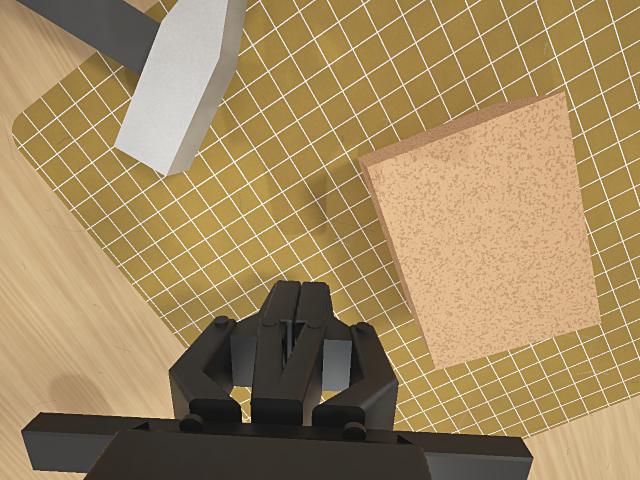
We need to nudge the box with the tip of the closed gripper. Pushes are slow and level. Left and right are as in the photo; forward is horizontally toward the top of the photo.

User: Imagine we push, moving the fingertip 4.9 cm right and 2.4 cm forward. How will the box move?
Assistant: It slides along with almost no turn.

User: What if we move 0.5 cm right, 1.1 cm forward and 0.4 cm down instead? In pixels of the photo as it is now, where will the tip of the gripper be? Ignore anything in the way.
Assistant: (312, 277)

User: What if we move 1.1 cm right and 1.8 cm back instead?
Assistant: (328, 342)

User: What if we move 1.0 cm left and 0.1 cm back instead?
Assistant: (277, 306)

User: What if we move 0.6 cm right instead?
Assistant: (314, 304)

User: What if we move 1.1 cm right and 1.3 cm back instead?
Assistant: (327, 331)

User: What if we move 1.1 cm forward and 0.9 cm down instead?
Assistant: (302, 272)

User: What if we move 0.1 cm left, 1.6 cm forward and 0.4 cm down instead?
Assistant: (299, 266)
